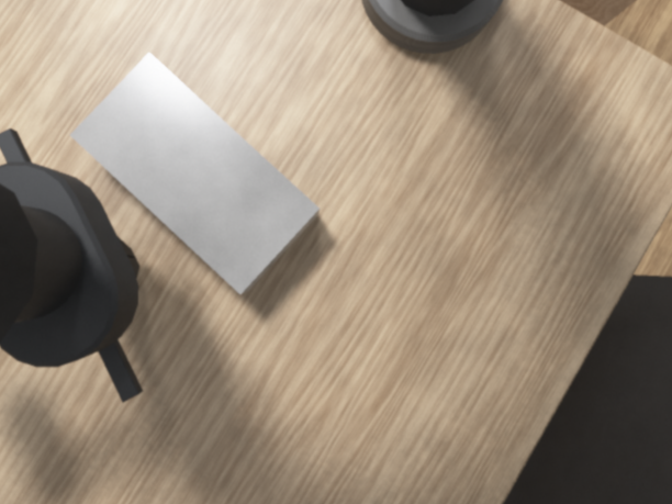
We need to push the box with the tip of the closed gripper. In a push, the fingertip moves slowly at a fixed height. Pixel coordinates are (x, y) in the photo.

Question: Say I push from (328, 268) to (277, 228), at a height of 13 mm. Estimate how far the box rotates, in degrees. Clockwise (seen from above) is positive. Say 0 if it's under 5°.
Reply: 0
